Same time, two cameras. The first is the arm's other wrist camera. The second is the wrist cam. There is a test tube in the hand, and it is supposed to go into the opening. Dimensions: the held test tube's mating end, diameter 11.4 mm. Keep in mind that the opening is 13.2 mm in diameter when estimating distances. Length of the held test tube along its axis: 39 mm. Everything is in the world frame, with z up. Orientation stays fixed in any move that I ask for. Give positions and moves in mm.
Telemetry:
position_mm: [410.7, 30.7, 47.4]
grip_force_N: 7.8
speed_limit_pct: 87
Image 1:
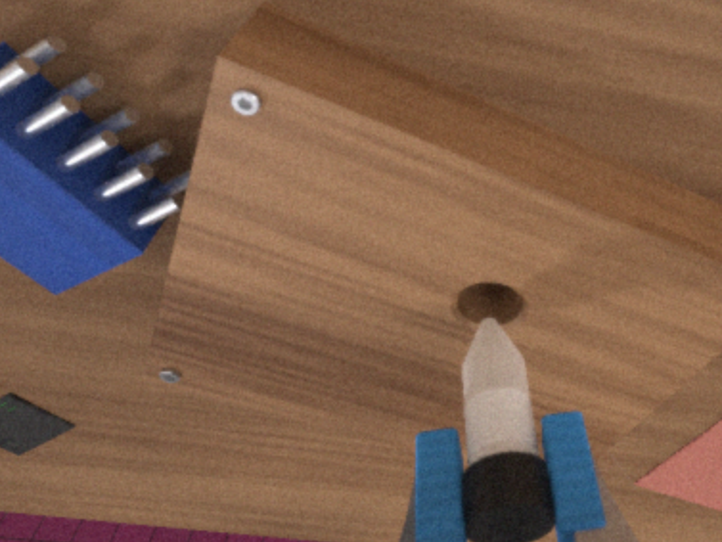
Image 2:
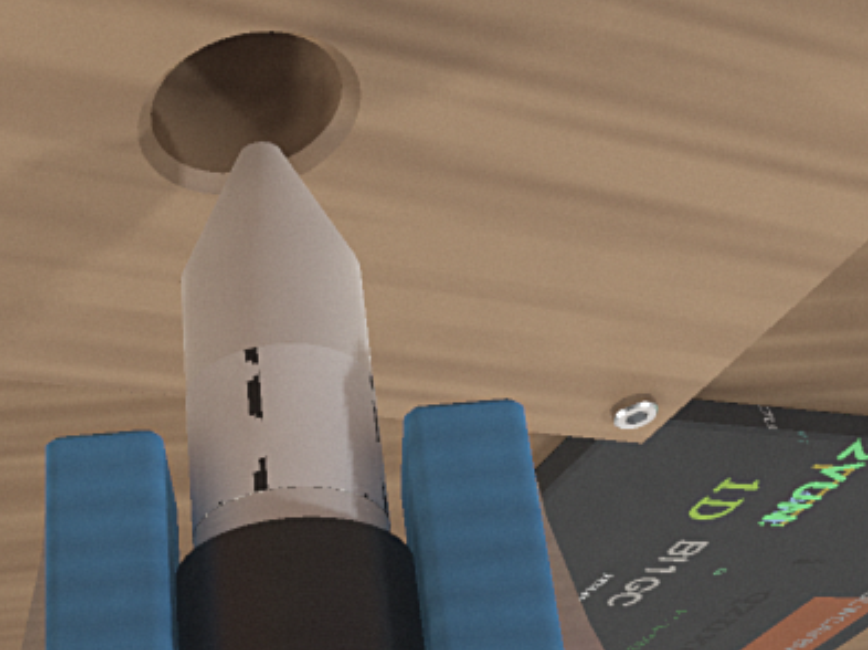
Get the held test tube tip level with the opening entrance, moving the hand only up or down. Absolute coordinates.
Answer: [410.7, 30.7, 43.9]
